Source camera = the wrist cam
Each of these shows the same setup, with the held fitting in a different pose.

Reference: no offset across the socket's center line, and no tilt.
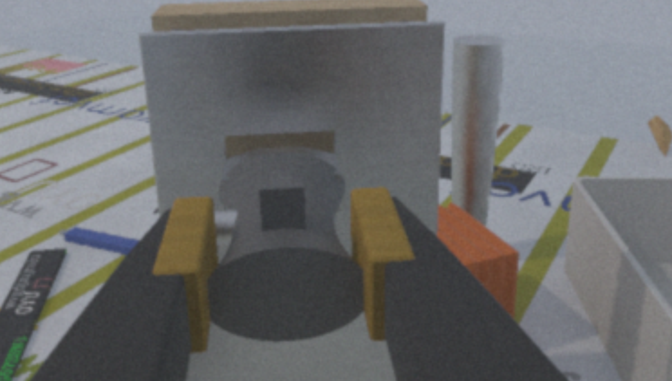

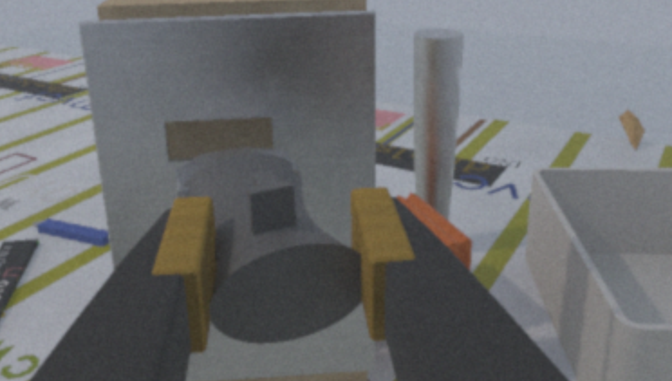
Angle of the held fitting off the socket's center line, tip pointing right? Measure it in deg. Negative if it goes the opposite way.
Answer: -14
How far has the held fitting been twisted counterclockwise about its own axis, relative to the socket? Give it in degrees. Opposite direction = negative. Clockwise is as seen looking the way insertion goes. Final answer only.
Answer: 2
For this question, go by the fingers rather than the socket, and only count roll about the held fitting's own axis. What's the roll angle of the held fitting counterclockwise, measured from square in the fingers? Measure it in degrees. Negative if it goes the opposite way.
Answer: 2
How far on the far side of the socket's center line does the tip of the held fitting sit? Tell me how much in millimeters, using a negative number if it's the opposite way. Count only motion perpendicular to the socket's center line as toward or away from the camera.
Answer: 1.1
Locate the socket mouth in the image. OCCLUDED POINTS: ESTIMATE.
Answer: x=219, y=139
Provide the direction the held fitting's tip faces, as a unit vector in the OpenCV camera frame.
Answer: [-0.32, -0.31, 0.90]

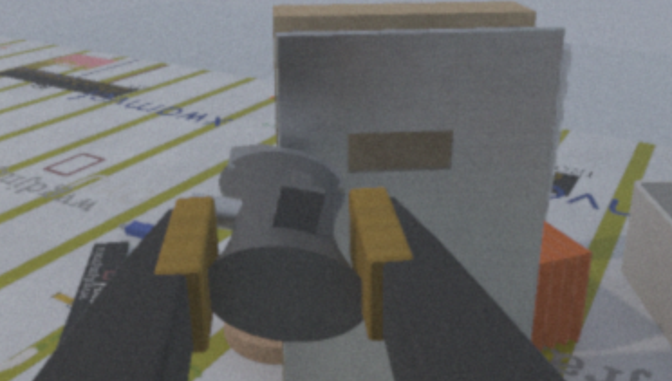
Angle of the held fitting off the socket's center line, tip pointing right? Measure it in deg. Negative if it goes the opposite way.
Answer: 0
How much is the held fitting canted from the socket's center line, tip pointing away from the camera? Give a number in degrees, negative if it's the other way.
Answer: 0
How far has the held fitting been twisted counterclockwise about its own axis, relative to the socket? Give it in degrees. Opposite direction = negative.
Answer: -13
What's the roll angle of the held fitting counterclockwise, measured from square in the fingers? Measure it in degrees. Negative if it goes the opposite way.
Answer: -14
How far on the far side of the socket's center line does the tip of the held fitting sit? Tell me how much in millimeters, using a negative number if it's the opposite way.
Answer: -9.6
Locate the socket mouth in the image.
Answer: x=400, y=151
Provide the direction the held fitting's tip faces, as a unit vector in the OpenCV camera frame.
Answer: [-0.07, -0.32, 0.94]
